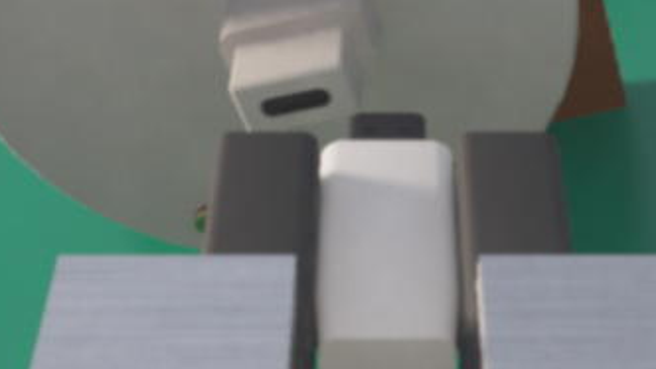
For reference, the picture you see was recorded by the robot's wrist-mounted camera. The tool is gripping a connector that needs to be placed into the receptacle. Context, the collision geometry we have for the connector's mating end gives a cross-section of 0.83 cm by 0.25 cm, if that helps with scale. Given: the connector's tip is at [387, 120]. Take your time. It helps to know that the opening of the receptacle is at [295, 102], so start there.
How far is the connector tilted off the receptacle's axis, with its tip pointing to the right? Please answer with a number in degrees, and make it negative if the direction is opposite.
-1
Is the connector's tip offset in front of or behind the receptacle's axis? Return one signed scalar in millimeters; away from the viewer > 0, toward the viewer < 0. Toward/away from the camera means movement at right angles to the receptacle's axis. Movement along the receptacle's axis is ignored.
-5
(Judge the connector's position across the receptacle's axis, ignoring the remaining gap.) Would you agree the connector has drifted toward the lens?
Yes
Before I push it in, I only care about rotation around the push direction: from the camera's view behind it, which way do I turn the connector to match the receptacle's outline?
Counterclockwise
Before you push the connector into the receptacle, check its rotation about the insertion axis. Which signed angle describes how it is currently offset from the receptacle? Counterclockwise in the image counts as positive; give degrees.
-16°
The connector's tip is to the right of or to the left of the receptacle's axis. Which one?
Right
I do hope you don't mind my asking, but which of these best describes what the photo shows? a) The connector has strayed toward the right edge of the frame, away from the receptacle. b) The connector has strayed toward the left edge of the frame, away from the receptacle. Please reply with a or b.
a
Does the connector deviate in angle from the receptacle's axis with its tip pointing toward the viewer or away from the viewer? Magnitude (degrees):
Away, 2°
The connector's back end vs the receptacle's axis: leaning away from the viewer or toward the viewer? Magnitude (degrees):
Toward, 2°
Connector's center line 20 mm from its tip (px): [387, 249]
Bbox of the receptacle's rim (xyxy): [259, 88, 331, 116]
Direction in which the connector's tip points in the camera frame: [0.00, -0.65, 0.76]
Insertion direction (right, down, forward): [0.03, -0.67, 0.74]
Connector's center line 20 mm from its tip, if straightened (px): [381, 253]
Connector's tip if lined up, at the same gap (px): [289, 149]
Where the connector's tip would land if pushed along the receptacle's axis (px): [389, 73]
